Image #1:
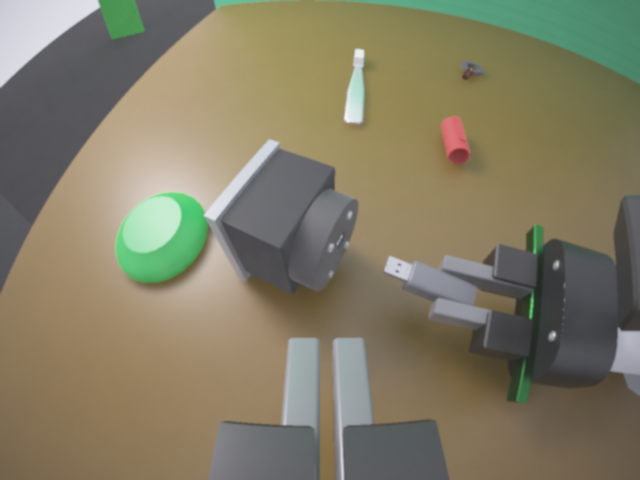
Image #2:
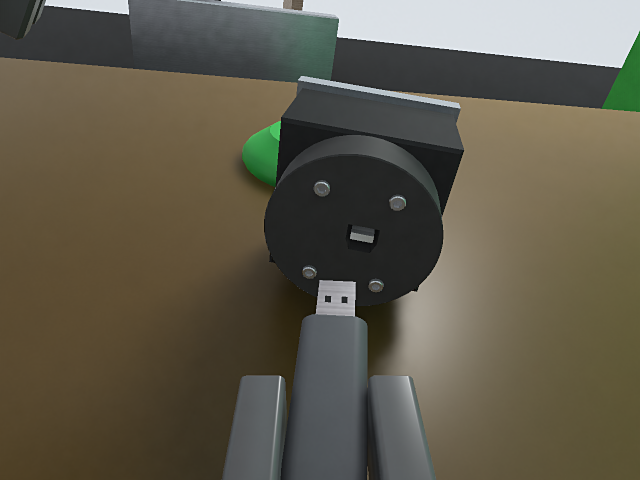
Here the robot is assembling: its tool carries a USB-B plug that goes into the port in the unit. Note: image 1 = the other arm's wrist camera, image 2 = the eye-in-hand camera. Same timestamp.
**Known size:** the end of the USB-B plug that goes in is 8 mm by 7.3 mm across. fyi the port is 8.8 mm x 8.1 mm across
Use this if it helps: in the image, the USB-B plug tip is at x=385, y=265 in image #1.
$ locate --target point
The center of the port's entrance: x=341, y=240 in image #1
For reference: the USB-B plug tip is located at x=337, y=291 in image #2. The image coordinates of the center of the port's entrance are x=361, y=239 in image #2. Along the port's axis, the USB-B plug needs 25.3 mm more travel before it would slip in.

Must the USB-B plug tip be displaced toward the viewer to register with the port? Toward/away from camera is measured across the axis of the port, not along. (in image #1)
No
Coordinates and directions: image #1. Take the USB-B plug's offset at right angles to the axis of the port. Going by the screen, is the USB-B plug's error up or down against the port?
The error is down on the screen.
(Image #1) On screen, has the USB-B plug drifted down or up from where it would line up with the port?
Down
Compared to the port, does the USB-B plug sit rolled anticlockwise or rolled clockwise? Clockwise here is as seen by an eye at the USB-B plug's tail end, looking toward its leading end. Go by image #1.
Anticlockwise
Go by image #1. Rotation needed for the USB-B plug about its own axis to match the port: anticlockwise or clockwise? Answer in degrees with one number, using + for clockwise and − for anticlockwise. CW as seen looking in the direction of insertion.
8
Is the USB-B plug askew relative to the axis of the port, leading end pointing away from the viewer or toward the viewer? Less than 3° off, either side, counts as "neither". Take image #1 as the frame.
Toward
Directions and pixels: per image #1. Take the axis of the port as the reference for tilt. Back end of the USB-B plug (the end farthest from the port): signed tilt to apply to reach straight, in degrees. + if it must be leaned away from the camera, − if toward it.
-8°
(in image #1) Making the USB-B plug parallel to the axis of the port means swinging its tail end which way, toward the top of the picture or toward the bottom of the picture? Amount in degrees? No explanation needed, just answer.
Down, 1°
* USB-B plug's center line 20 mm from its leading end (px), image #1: x=423, y=281
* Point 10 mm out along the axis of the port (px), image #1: x=359, y=248
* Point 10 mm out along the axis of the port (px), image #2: x=358, y=260
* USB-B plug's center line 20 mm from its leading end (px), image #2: x=332, y=368
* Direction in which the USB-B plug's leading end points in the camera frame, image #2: [0.09, -0.64, 0.76]
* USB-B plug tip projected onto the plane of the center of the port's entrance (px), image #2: x=348, y=232
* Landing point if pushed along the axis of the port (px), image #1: x=337, y=245
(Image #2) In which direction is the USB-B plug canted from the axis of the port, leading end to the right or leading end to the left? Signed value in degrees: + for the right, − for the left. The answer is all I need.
-5
